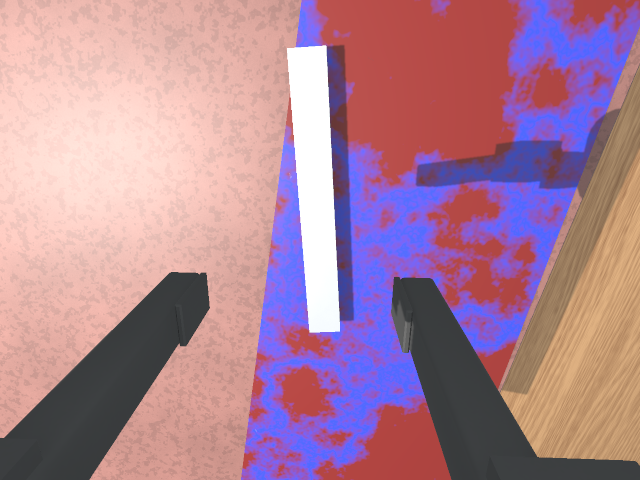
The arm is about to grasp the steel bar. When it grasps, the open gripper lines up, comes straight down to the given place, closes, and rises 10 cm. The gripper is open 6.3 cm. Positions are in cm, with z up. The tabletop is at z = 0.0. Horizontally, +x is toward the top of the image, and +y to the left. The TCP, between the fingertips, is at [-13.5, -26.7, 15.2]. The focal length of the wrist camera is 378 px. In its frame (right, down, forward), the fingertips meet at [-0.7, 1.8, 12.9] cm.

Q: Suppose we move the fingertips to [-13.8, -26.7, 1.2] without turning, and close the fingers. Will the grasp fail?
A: No.

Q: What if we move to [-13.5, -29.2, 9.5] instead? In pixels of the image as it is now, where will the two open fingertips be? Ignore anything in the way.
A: [296, 237] and [427, 240]

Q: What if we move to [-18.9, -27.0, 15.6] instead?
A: [225, 423] and [391, 429]

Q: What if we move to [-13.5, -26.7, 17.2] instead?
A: [187, 320] and [402, 326]

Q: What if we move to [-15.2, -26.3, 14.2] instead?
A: [210, 318] and [374, 322]

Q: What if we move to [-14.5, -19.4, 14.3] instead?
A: [27, 299] and [190, 304]

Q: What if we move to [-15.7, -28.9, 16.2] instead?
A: [270, 361] and [458, 367]

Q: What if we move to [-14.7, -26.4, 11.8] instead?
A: [227, 280] and [371, 283]
